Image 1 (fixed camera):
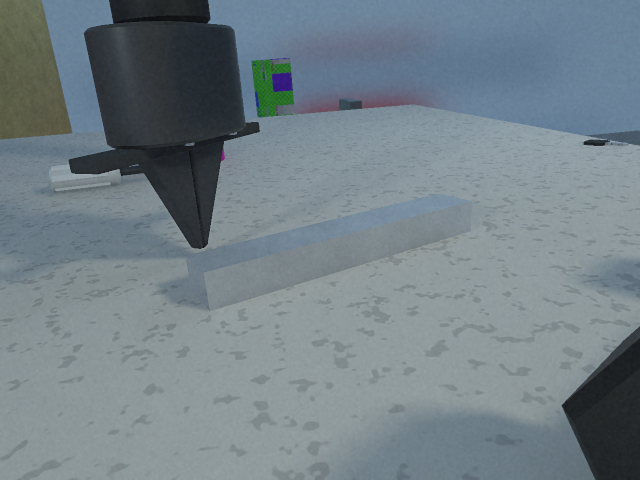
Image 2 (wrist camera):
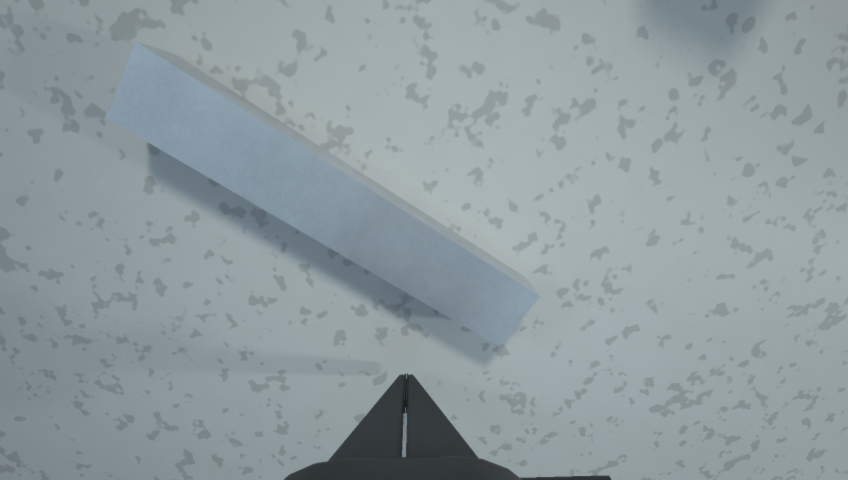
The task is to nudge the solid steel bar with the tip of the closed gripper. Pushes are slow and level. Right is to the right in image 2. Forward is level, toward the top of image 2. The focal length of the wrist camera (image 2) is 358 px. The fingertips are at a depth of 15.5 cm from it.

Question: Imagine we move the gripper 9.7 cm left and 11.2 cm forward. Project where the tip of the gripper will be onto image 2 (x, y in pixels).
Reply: (112, 104)

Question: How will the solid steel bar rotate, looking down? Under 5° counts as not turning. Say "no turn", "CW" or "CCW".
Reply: no turn

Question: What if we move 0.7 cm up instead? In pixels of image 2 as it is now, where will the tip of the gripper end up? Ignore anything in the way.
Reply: (406, 392)
